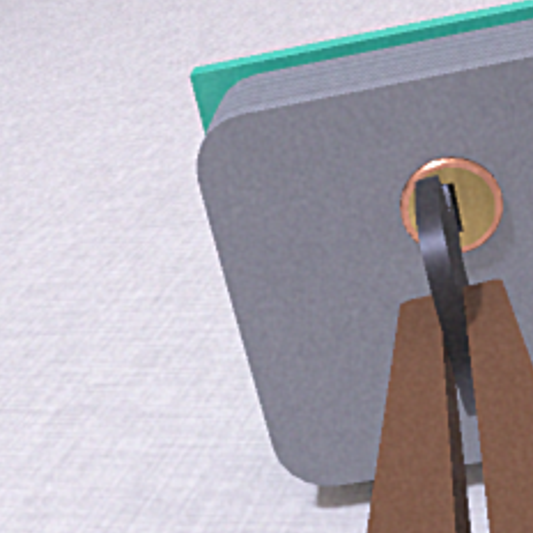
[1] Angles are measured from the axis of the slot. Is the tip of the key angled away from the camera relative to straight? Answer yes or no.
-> yes
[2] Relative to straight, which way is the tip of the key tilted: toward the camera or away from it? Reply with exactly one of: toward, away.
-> away
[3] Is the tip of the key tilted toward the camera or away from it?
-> away
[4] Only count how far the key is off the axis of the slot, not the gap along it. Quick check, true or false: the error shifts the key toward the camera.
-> True
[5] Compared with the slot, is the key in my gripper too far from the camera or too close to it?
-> It's too close to the camera.
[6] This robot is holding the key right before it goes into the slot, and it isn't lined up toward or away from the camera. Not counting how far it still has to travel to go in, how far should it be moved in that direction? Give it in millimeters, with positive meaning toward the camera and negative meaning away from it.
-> -8 mm
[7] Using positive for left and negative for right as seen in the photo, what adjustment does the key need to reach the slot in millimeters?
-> -1 mm
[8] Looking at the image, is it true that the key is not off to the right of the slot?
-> Yes
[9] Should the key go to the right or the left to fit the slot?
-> It should go to the right.
